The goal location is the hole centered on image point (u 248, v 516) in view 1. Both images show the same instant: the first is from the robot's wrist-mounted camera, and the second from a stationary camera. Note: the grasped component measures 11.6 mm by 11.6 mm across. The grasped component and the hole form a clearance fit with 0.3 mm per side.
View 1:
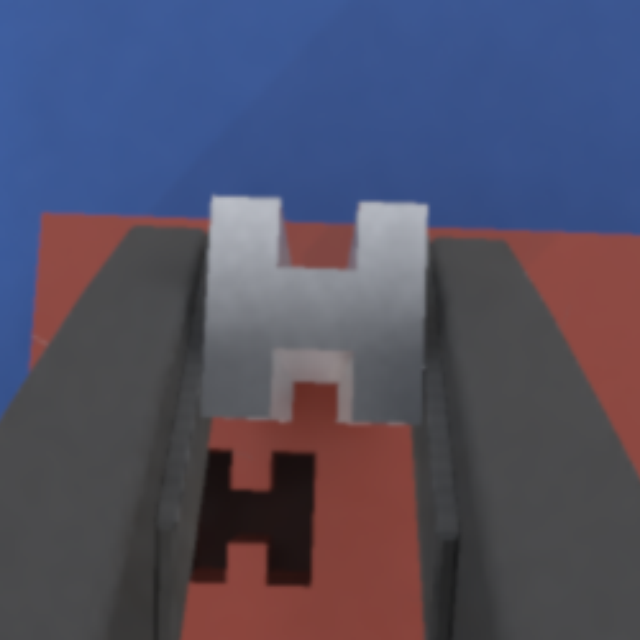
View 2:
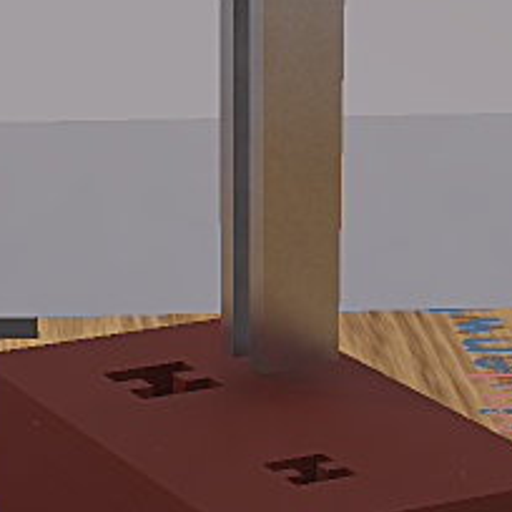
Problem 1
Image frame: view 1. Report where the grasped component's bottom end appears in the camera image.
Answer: (316, 359)
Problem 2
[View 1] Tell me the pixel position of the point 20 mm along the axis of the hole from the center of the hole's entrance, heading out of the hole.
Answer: (240, 522)
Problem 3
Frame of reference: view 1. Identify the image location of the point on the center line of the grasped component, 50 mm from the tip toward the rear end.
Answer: (316, 330)
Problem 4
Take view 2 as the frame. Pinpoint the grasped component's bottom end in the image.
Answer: (279, 354)
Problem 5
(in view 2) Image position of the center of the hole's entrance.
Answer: (162, 379)
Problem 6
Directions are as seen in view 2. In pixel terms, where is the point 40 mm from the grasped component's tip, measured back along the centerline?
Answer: (280, 52)
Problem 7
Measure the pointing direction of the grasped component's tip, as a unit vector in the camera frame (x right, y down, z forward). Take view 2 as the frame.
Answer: [0.04, 0.88, 0.46]
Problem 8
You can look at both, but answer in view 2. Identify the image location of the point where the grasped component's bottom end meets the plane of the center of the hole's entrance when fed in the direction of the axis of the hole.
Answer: (278, 376)
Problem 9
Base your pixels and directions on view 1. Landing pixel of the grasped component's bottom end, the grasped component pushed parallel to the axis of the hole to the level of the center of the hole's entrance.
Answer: (316, 361)
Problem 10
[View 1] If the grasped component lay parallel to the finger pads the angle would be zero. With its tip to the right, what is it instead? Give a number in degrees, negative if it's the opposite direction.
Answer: 0
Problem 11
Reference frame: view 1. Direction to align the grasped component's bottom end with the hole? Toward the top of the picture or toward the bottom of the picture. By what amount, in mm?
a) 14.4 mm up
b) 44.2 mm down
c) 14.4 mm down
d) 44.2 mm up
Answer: c
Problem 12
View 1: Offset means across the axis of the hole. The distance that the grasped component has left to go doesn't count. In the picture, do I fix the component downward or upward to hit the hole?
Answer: Fix it downward in the picture.
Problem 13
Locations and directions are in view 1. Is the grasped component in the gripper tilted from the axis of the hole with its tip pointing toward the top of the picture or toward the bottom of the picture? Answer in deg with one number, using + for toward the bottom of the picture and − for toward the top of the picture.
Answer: -2
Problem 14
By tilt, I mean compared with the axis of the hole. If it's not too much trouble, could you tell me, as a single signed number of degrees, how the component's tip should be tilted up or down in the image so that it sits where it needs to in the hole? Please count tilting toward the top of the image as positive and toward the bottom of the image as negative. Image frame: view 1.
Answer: -2°
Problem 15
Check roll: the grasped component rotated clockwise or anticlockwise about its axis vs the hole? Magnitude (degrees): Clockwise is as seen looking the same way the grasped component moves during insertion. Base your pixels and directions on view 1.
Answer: 0°
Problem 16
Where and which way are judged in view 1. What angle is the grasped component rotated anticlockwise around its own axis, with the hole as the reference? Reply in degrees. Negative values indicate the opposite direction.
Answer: 0
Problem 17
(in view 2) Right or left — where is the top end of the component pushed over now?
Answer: It is pushed over to the left.
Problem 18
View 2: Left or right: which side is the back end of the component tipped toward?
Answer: Left
